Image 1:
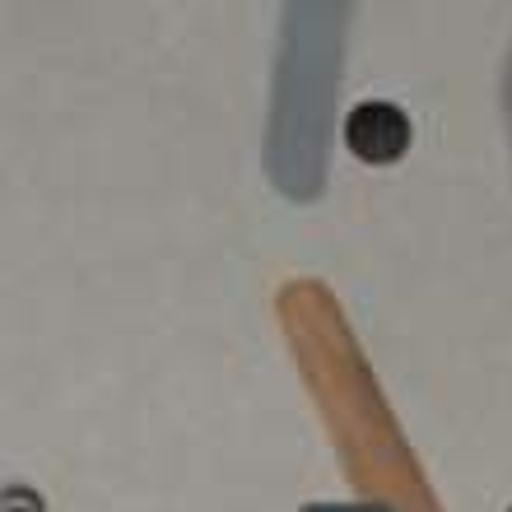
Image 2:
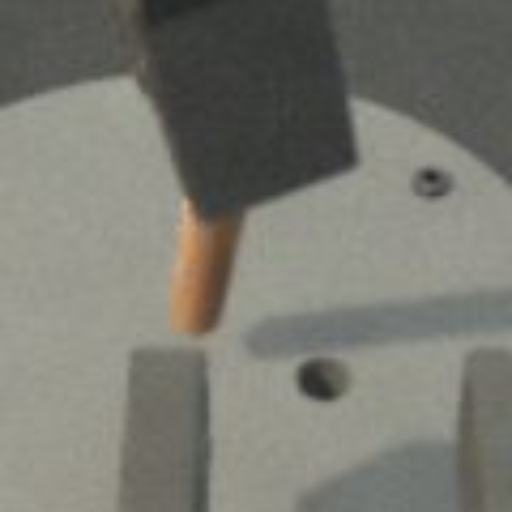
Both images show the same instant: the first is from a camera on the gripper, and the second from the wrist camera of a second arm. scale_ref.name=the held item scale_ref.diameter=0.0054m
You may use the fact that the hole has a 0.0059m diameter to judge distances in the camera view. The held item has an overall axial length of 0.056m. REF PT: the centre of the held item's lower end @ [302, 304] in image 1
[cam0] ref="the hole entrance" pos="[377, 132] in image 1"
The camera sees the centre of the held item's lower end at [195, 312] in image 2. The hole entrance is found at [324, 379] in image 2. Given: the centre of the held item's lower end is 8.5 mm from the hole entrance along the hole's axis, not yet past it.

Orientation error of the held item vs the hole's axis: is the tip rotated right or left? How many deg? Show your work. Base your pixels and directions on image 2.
Tip at [195, 312]
10 mm back along its center line: [204, 268]
If it were straight, that would be at [193, 242]
The difference has a component of 11.5 px right
At about 10.57 px/mm, that's 11.5 / 10.57 = 1.1 mm
Its back end leans asin(1.1 / 10) = 6° that way, so its tip points left
Final answer: 6 degrees left

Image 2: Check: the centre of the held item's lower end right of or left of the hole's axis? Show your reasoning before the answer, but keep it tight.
Tip at [195, 312], hole at [324, 379]
Gap along the axis ≈ 8.5 mm
Pushed straight in, it lands at [196, 368]
Its miss has a component of 127.9 px left
Scale that way ≈ 9.69 px/mm
Offset = 127.9 / 9.69 = 13.2 mm
Final answer: Left

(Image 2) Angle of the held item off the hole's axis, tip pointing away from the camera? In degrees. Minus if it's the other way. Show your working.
Tip at [195, 312]
10 mm back along its center line: [204, 268]
If it were straight, that would be at [193, 242]
The difference has a component of 22.6 px closer to the camera
At about 7.56 px/mm, that's 22.6 / 7.56 = 3.0 mm
Its back end leans asin(3.0 / 10) = 17° that way, so its tip points farther from the camera
Final answer: 17

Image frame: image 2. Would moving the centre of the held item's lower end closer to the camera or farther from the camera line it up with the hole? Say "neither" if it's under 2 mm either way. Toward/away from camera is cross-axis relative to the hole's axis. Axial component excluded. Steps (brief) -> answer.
Image 2: tip at [195, 312], hole at [324, 379]
Image 1: tip at [302, 304], hole at [377, 132]
Let g be the gap along the axis, d the offset away from image 2's camera, and s the offset to the right in image 2
s ≈ -13.2 mm
In image 2 it looks 5.7 mm out along the axis: 0.65 g + 0.76 d + 0.05 s = 5.7
In image 1 it looks -2.7 mm across the axis (right is positive): -0.99 d + 0.12 s = -2.7
Solving: g = 8.5 mm, d = 1.1 mm
Final answer: neither
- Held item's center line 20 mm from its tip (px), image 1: [355, 414]
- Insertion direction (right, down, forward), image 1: [0.09, -0.57, 0.82]
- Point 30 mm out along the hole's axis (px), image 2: [339, 163]
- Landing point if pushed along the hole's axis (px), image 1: [314, 262]

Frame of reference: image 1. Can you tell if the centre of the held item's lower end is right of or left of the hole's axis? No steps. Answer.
Left

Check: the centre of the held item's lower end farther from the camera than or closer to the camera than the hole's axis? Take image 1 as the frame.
Farther

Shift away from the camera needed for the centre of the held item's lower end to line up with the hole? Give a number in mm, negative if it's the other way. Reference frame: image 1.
-13.0
